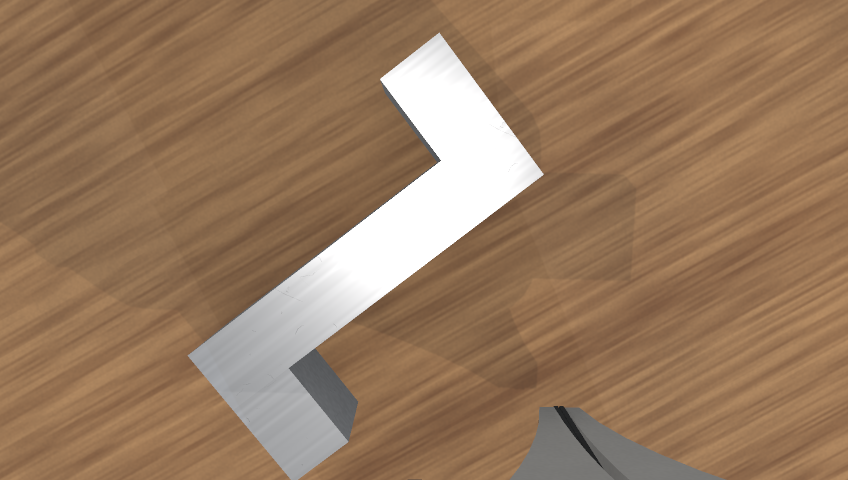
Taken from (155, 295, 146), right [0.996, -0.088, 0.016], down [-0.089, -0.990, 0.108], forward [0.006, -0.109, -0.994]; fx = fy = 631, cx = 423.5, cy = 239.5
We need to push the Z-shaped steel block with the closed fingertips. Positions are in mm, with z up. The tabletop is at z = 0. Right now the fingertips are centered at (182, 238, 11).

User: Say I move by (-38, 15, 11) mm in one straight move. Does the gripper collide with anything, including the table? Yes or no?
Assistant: No

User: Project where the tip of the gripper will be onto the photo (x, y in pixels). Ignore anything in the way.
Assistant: (376, 387)

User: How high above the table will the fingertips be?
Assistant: 23 mm
